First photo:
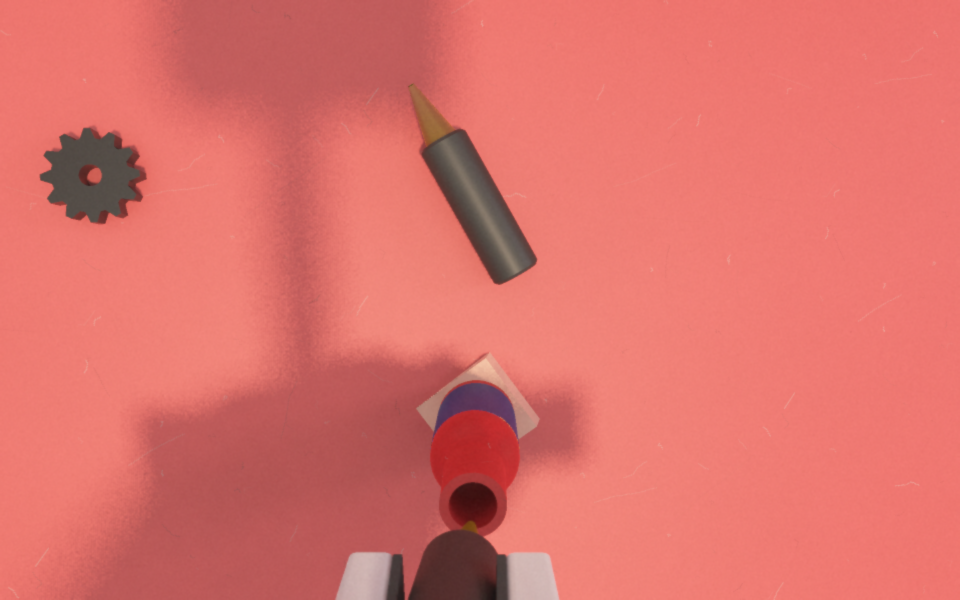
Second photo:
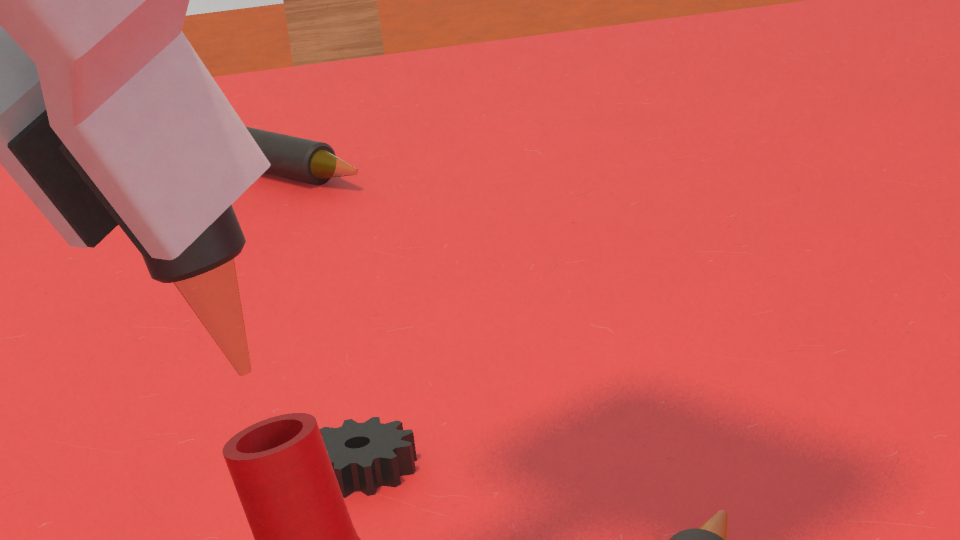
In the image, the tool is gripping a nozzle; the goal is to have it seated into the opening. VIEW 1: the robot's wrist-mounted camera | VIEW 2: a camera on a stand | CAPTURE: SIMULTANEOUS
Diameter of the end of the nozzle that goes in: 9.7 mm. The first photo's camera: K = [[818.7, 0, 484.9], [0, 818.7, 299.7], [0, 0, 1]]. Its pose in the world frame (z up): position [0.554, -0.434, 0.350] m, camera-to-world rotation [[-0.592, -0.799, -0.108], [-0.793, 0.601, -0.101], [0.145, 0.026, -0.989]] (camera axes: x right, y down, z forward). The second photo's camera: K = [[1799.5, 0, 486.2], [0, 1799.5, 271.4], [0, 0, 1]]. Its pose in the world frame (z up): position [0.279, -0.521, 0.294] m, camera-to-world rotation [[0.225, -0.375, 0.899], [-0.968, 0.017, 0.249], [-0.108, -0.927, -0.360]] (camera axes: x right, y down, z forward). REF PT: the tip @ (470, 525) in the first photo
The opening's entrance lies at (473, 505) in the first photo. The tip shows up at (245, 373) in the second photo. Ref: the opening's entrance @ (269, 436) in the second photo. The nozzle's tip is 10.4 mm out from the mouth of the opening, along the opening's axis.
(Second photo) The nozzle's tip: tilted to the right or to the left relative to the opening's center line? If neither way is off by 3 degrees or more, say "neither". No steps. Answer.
neither
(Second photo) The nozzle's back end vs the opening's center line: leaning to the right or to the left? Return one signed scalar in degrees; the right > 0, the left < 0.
-2
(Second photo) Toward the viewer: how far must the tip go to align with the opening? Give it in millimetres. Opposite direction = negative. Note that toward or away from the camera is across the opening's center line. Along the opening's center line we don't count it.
0
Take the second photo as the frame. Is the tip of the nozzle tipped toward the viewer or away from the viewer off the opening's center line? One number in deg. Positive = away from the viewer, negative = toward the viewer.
-4
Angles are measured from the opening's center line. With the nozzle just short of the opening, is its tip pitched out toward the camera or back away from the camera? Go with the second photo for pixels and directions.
Out toward the camera
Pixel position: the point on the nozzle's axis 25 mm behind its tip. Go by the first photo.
(456, 586)
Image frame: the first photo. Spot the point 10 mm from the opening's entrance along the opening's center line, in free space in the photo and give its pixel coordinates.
(472, 524)
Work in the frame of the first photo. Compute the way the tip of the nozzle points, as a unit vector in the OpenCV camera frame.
[0.08, -0.14, 0.99]
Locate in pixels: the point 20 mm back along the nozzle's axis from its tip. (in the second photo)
(194, 248)
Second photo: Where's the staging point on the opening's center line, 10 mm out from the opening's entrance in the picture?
(247, 375)
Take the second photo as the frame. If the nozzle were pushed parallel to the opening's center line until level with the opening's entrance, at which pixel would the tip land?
(268, 435)
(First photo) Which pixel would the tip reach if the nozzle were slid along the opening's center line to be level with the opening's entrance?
(471, 505)
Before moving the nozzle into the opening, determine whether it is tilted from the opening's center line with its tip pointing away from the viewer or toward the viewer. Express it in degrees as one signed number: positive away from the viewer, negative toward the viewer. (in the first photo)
-1
